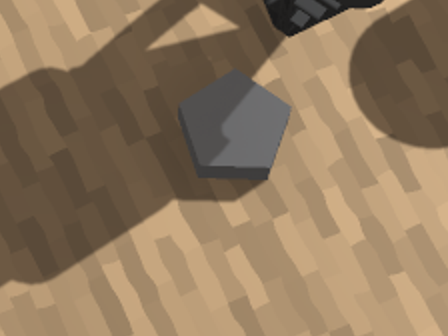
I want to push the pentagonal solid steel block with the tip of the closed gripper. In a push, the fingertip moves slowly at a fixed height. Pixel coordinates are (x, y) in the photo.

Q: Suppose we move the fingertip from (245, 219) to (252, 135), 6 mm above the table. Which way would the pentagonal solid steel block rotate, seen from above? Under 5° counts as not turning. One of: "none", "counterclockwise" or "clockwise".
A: counterclockwise
